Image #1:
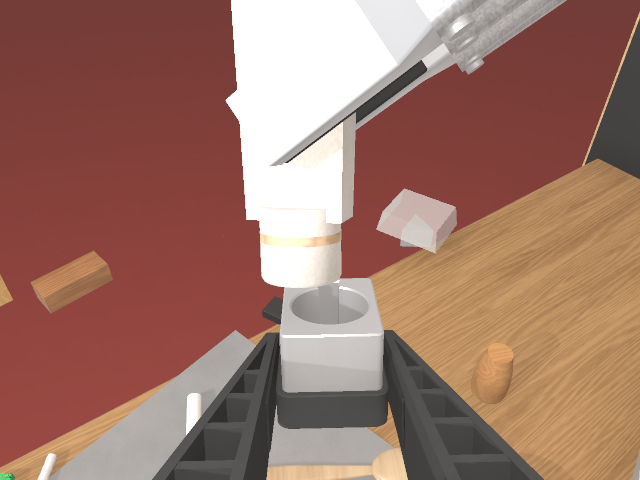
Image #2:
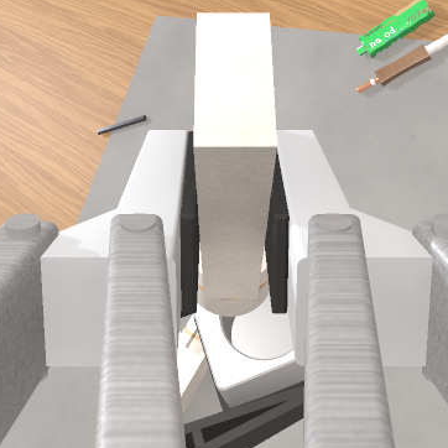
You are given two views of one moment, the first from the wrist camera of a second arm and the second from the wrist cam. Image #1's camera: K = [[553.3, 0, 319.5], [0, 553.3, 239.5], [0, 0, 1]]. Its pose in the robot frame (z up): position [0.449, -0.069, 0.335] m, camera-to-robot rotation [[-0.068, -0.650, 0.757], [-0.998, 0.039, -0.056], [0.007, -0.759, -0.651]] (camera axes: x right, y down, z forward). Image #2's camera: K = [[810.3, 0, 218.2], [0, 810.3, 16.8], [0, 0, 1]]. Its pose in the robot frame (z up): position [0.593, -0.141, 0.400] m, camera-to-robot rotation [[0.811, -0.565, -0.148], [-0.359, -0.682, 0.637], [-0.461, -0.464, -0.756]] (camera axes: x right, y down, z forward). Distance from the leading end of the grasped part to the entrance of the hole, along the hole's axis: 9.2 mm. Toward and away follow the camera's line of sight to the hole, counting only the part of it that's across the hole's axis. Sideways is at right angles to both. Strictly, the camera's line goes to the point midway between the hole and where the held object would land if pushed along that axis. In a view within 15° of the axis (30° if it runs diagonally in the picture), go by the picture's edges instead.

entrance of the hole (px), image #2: (264, 312)
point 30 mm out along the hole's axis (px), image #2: (243, 256)
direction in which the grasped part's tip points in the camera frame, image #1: [0.01, 0.98, 0.20]
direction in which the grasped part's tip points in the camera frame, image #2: [0.00, 0.67, 0.74]
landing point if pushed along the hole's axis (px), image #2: (236, 291)
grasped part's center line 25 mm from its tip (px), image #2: (230, 216)
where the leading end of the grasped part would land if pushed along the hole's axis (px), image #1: (302, 312)
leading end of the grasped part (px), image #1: (301, 277)
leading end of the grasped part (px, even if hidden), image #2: (229, 275)

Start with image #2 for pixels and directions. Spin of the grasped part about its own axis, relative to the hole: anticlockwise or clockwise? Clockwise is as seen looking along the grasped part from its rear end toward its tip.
clockwise

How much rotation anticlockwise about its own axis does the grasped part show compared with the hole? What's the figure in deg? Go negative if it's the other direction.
-18

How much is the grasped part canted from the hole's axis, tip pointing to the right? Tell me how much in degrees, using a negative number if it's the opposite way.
-10

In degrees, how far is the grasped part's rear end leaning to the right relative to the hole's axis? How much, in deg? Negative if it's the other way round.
10
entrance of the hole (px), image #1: (330, 303)
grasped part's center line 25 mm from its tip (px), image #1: (299, 167)

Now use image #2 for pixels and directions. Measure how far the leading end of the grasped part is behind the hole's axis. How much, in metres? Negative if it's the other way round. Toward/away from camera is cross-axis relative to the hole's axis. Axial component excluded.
0.007

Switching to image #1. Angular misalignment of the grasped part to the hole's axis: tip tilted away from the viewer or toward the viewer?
toward

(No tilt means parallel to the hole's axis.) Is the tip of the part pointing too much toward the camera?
Yes

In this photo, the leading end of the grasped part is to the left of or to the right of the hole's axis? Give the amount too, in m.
left, 0.007 m
